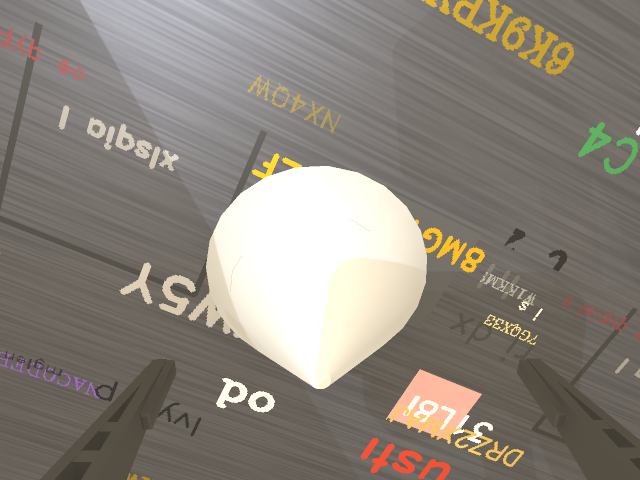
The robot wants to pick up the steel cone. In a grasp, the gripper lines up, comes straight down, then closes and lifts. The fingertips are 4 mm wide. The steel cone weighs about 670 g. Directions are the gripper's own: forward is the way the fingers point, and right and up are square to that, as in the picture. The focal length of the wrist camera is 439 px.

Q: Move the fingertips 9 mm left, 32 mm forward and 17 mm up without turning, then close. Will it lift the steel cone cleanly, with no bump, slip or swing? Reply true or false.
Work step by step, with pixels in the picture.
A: Open fingertips: [169, 254] and [453, 255]
Their height above the table: 10 mm
Way in: clear.
The fingers overlap it by 32 mm from their tips.
They meet a corner or a slope.
That's too steep for friction to hold.
Answer: false

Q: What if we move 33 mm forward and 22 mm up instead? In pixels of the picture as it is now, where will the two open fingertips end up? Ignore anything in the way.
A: [199, 239] and [483, 240]

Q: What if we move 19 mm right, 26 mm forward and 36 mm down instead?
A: [266, 403] and [520, 402]

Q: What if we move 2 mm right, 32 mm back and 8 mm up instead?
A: [132, 444] and [612, 441]
